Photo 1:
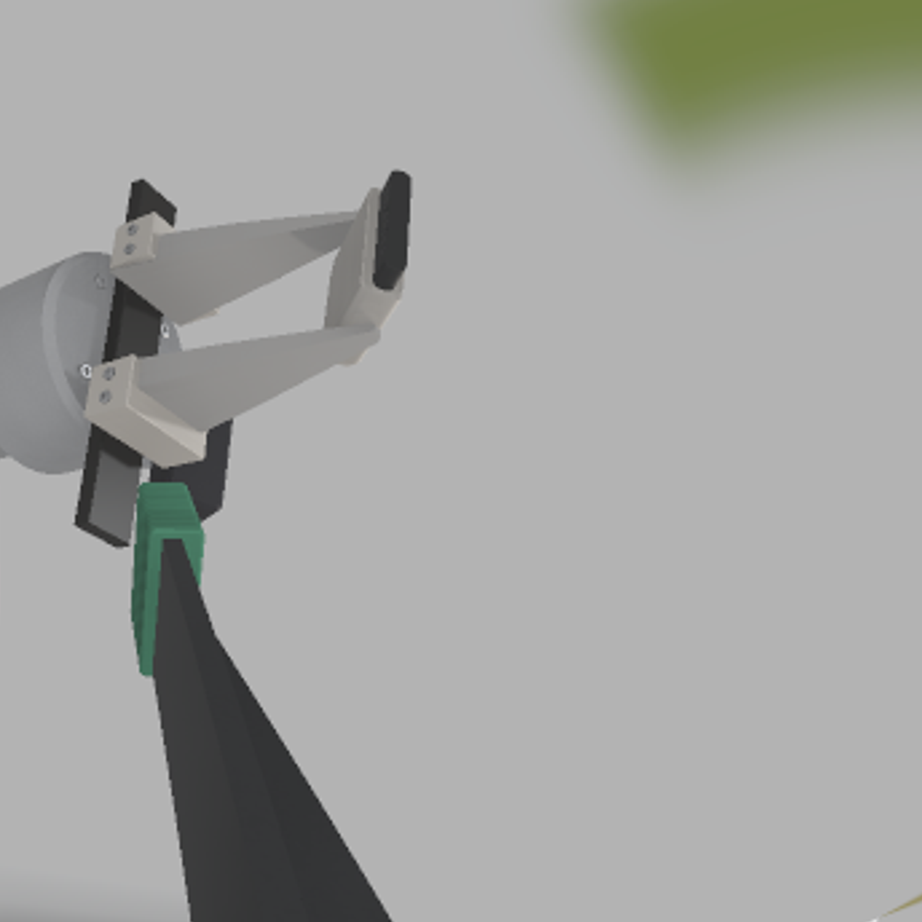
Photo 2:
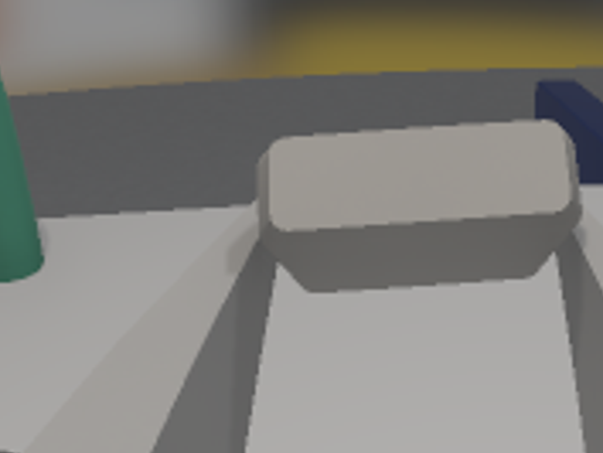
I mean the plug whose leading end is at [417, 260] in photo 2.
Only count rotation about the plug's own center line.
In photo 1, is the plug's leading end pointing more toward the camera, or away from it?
Toward
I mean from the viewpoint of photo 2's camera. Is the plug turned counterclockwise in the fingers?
Yes
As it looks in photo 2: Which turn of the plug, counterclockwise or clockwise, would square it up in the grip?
Clockwise
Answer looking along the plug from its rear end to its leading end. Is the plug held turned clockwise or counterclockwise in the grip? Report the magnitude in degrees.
Counterclockwise, 5°
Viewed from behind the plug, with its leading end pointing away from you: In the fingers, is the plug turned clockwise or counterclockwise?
Counterclockwise
